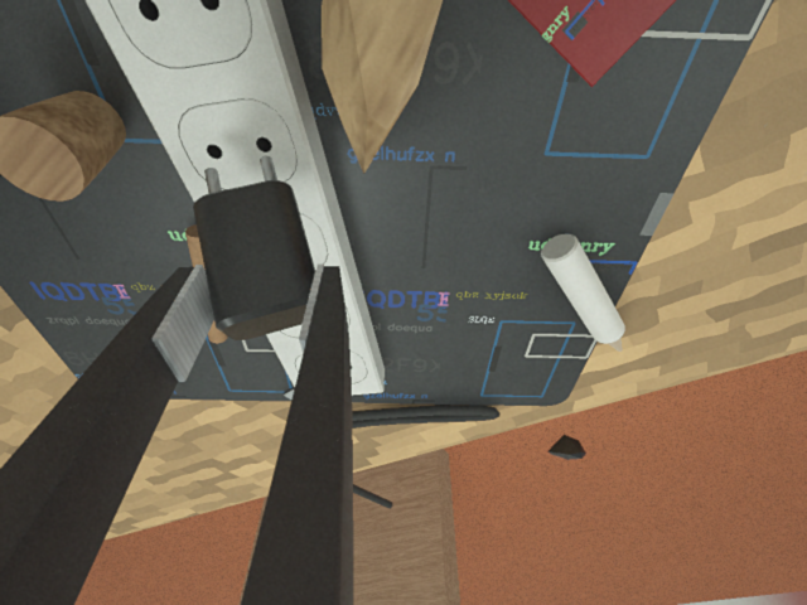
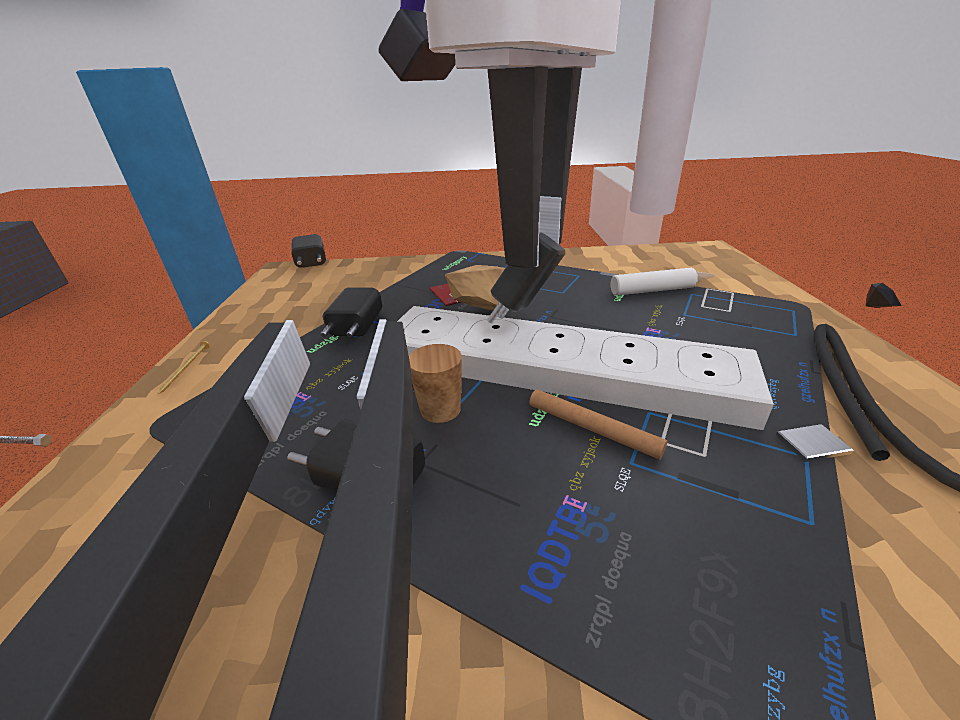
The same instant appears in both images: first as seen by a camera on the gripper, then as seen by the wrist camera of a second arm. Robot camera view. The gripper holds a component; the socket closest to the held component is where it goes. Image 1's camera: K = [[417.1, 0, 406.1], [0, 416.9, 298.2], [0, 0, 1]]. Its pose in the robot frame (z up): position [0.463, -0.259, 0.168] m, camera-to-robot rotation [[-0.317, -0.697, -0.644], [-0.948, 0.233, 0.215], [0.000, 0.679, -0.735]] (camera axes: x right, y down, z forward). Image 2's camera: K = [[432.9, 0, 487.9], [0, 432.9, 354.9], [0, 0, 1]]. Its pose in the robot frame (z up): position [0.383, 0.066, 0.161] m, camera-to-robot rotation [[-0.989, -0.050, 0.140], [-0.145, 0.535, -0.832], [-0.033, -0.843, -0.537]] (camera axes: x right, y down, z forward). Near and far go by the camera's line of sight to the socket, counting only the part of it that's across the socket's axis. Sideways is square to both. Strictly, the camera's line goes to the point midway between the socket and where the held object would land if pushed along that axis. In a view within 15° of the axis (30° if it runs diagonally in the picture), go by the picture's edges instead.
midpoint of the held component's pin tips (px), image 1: (238, 164)
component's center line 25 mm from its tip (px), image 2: (516, 288)
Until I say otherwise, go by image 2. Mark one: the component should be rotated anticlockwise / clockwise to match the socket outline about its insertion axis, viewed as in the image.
anticlockwise
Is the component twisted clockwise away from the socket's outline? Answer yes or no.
Yes
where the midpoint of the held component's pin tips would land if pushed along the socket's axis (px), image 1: (246, 152)
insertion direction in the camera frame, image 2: [0.03, 0.84, 0.54]
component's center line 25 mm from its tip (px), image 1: (252, 225)
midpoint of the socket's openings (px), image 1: (239, 148)
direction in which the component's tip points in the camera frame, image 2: [-0.53, 0.74, 0.41]
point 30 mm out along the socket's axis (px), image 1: (211, 187)
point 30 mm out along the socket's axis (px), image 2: (490, 291)
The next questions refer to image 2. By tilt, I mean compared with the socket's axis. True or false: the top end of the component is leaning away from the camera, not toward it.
True
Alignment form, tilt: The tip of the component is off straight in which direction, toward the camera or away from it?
The tip is off straight by 3.7° toward the camera.
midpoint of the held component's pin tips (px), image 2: (494, 319)
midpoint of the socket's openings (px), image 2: (491, 333)
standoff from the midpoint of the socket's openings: 9.8 mm
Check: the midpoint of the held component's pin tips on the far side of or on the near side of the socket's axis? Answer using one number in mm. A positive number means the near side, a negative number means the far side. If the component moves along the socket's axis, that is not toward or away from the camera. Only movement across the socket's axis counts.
-1.2
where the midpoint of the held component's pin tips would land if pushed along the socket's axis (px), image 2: (495, 332)
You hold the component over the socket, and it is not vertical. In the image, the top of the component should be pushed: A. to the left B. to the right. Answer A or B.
A
